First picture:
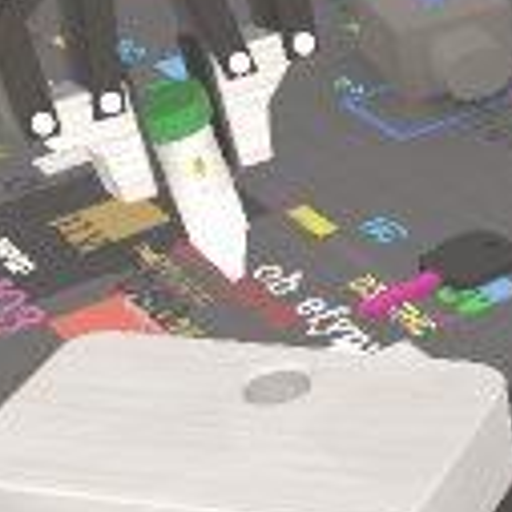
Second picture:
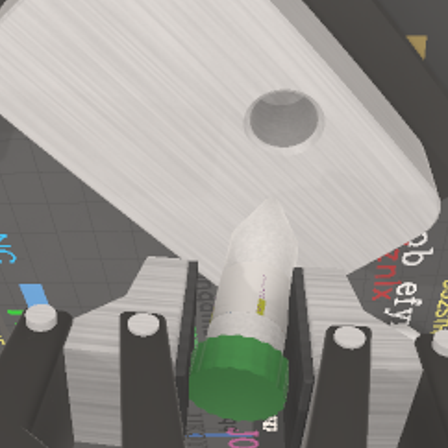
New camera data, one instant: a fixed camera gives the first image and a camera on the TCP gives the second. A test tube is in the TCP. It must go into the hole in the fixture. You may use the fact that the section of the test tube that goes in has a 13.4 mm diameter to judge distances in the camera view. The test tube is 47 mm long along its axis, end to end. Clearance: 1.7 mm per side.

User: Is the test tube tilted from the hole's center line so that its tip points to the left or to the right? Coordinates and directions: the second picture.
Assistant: right
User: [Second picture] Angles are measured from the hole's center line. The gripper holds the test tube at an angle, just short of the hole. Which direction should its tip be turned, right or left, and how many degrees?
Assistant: Left, 8 degrees
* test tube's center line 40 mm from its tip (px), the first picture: (177, 125)
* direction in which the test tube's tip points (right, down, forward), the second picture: [0.18, -0.65, 0.74]
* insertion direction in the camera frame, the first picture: [0.12, 0.80, 0.58]
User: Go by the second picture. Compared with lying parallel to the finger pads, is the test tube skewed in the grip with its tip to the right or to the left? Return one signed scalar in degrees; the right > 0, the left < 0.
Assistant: 8
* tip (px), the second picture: (272, 203)
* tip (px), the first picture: (236, 275)
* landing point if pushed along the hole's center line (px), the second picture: (269, 121)
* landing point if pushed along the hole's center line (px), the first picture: (260, 387)
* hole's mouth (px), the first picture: (275, 383)
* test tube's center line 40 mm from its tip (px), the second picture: (241, 362)
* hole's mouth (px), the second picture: (284, 123)
